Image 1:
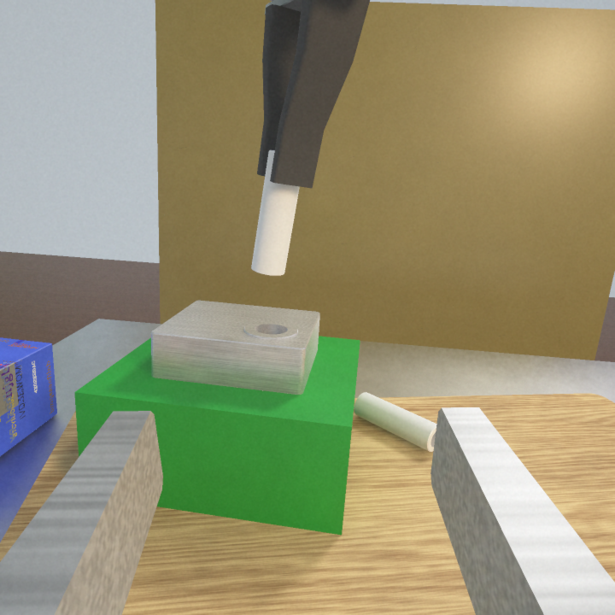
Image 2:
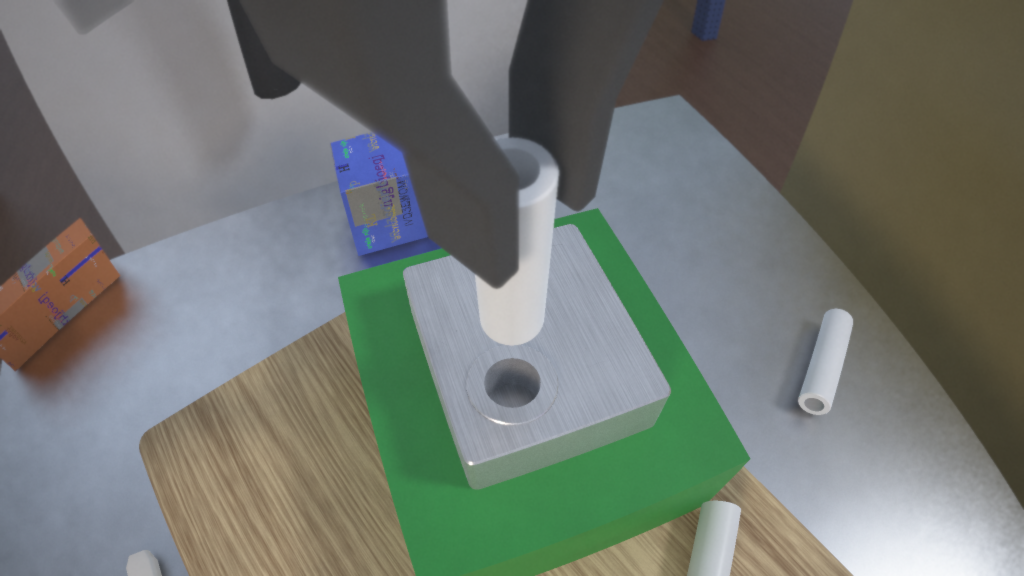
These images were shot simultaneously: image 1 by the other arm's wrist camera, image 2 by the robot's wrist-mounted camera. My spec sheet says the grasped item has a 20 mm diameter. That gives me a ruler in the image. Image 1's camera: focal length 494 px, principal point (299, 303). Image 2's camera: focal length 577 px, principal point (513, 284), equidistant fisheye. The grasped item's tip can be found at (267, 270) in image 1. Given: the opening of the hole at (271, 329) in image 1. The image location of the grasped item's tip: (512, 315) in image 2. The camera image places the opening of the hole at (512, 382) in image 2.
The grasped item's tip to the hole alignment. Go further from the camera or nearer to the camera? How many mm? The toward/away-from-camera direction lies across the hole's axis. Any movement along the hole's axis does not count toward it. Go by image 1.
Nearer, 1.7 mm
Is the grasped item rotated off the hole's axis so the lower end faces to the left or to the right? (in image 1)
Left
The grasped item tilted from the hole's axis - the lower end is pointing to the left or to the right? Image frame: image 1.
Left
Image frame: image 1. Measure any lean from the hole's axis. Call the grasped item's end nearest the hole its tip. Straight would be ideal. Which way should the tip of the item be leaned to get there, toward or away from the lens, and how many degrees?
Toward the lens, 5°
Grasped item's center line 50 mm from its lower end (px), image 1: (281, 185)
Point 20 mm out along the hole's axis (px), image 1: (272, 297)
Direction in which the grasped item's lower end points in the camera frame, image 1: [-0.18, 0.93, 0.32]
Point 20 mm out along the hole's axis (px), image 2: (512, 353)
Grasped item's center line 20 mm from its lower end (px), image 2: (511, 283)
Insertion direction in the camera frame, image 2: [-0.01, 0.62, 0.79]
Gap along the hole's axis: 36.0 mm
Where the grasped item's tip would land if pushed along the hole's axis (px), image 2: (511, 373)
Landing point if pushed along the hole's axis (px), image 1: (265, 327)
